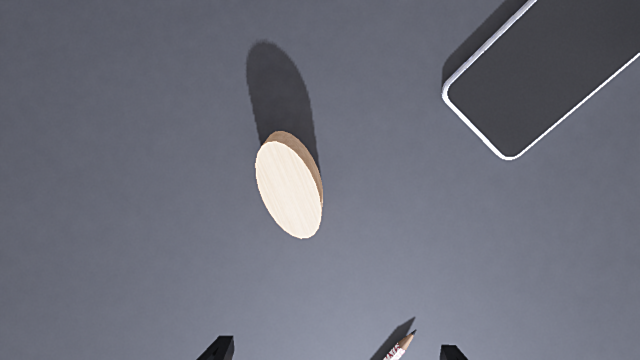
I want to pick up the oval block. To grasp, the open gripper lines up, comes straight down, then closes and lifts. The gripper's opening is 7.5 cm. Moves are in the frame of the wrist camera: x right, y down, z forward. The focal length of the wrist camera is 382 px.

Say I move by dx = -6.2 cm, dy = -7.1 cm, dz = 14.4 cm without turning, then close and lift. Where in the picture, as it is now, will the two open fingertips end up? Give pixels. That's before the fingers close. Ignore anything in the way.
(193, 165) and (293, 167)

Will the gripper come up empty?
Yes

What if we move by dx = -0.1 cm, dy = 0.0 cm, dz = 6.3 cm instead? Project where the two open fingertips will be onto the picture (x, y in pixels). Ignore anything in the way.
(258, 292) and (400, 297)

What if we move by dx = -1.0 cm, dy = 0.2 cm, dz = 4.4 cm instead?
(232, 307) and (389, 313)

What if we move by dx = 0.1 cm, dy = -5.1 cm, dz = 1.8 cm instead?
(245, 202) and (429, 207)

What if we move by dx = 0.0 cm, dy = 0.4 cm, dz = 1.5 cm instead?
(242, 337) and (428, 345)

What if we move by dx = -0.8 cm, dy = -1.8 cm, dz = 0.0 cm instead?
(211, 293) and (417, 301)

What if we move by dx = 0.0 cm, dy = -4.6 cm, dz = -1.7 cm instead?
(222, 222) and (457, 228)
